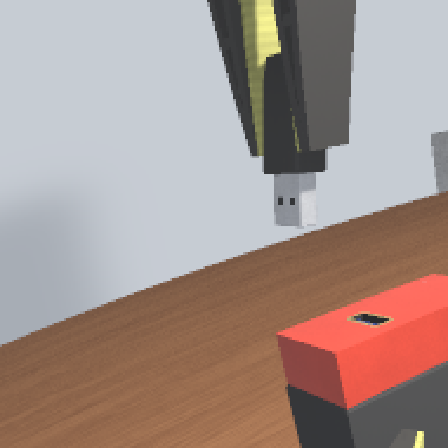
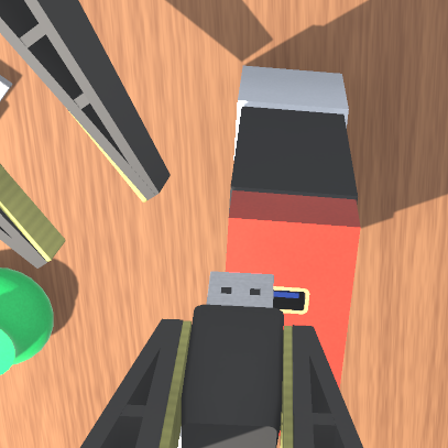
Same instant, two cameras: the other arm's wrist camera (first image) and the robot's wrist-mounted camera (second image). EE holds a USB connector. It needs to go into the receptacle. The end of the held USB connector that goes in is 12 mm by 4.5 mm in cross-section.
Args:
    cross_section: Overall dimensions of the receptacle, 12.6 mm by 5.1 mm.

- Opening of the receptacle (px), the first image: (369, 319)
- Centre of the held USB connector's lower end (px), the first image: (295, 225)
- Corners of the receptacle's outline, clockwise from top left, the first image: (348, 318), (363, 312), (391, 319), (376, 325)
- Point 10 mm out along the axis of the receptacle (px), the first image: (363, 283)
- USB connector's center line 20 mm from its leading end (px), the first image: (293, 138)
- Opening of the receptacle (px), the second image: (277, 299)
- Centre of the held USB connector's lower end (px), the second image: (242, 281)
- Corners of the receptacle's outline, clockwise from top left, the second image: (251, 288), (305, 291), (303, 310), (249, 307)
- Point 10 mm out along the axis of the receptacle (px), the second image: (277, 322)
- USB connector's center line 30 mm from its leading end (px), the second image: (232, 396)
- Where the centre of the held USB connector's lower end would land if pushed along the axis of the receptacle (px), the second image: (248, 210)
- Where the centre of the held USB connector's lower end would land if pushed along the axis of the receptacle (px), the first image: (319, 352)
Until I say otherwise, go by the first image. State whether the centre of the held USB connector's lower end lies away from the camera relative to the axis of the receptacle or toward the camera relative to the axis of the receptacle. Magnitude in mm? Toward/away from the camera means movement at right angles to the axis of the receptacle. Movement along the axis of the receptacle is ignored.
Toward, 18.7 mm
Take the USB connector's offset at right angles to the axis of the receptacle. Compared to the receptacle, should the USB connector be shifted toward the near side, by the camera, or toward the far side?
Toward the far side, 18.7 mm.
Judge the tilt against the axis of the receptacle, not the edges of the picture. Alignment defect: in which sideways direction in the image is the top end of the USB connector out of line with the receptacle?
Right
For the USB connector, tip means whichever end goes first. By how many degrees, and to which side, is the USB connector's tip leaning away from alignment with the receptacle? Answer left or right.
8 degrees, left
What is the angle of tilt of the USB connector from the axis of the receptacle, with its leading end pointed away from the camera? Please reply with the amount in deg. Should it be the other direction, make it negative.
-5
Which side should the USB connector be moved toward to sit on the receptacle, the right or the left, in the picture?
right
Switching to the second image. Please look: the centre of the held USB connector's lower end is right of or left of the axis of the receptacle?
Left
